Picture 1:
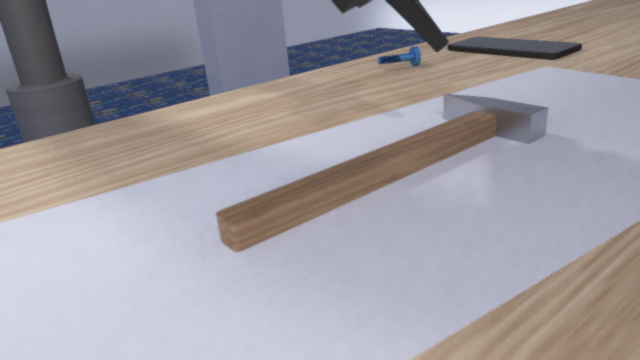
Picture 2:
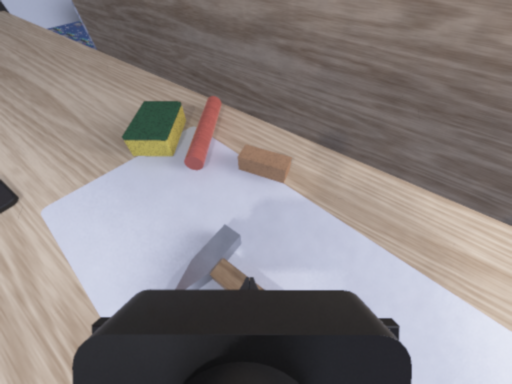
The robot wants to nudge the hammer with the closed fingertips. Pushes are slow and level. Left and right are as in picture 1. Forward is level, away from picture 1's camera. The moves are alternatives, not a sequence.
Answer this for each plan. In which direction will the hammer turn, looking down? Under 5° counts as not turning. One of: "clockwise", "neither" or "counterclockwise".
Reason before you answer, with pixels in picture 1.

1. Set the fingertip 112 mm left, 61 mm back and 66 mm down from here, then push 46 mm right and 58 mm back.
Center of mass: [481, 123]
Path: [283, 186] to [363, 227]
Looking along the push, its line passes 163 mm right of the center of mass.
Pushing on the right turns it counterclockwise.
Answer: counterclockwise

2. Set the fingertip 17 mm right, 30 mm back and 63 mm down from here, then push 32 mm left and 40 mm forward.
Center of mass: [481, 123]
Path: [477, 148] to [418, 132]
Looking along the push, its line passes 43 mm left of the center of mass.
Pushing on the left turns it clockwise.
Answer: clockwise

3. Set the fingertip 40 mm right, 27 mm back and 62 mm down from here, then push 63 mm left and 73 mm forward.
Center of mass: [481, 123]
Path: [510, 143] to [401, 118]
Looking along the push, its line passes 24 mm left of the center of mass.
Pushing on the left turns it clockwise.
Answer: clockwise
